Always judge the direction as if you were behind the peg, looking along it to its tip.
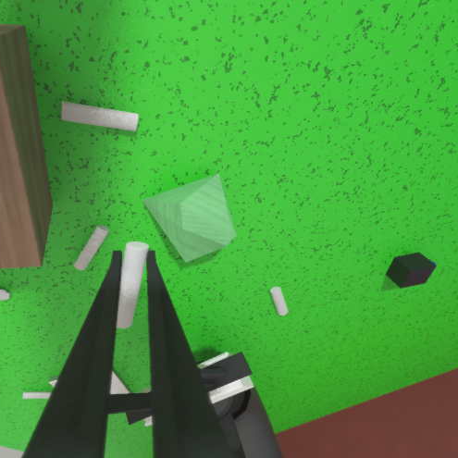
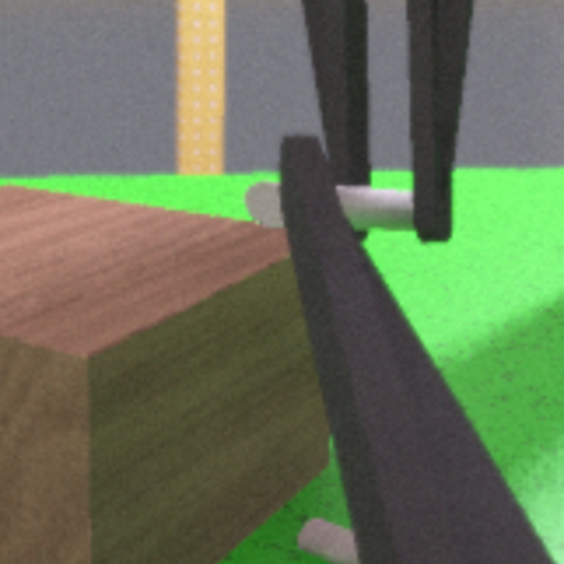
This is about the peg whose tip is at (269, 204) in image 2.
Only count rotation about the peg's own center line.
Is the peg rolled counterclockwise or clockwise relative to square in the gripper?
counterclockwise

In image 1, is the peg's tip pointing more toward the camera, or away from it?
away
